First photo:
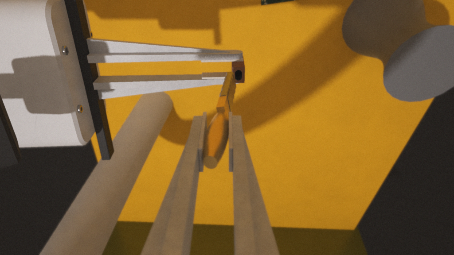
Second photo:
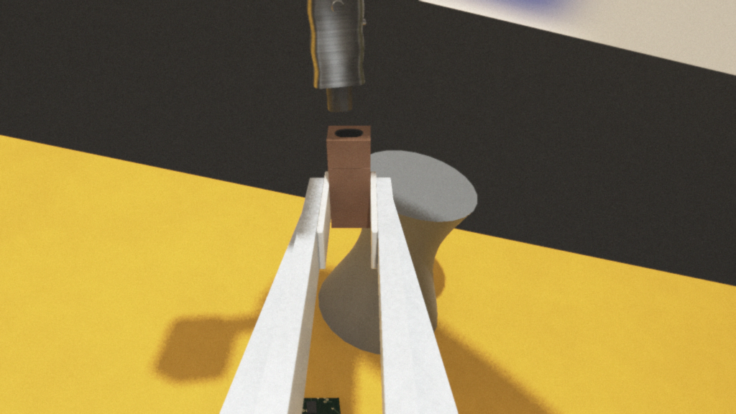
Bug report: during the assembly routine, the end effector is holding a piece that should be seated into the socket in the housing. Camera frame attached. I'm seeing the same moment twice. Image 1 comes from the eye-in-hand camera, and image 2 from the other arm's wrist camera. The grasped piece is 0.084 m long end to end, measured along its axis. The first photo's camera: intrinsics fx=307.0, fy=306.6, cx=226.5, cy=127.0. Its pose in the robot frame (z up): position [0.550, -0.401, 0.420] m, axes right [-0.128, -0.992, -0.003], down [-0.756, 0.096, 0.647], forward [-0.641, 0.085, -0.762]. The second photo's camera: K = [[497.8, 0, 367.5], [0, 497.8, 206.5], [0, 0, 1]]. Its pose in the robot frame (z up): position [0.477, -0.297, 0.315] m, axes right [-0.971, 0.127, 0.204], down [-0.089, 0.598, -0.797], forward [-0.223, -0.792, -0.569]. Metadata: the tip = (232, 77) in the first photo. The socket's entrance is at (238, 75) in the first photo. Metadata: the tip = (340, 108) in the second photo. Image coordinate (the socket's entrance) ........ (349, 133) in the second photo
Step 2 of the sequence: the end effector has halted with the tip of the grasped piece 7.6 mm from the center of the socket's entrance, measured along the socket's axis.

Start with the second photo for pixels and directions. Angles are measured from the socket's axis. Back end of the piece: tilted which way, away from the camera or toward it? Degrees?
Toward the camera, 5°

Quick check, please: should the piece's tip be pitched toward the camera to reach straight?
Yes

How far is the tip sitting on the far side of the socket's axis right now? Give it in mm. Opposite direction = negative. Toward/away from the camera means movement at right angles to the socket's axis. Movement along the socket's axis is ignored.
-3.8

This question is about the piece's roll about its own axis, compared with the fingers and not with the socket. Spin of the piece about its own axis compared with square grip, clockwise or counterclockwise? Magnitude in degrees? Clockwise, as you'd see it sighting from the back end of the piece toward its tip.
counterclockwise, 10°

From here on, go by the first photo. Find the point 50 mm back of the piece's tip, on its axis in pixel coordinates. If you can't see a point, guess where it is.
(222, 116)

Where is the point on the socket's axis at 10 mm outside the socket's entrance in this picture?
(239, 81)

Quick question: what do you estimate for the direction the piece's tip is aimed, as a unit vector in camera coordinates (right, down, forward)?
[0.10, -0.47, 0.88]

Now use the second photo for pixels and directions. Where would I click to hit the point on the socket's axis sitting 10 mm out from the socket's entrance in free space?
(347, 90)

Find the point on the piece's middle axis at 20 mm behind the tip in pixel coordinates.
(335, 10)

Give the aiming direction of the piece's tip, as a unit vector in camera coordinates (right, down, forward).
[0.01, 0.76, 0.66]

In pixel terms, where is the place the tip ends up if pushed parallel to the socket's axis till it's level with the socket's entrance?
(341, 141)

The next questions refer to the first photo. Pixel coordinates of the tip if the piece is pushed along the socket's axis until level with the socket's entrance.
(231, 72)
